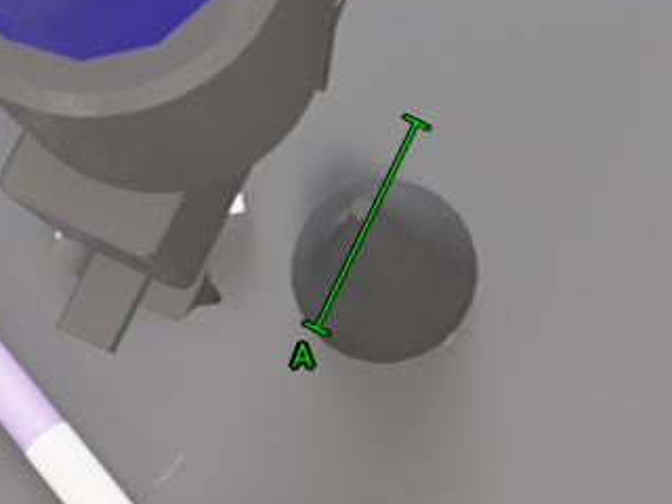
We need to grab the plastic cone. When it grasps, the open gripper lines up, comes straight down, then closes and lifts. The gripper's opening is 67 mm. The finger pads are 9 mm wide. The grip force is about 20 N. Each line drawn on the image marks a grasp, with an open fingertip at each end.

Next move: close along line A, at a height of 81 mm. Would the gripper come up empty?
No.
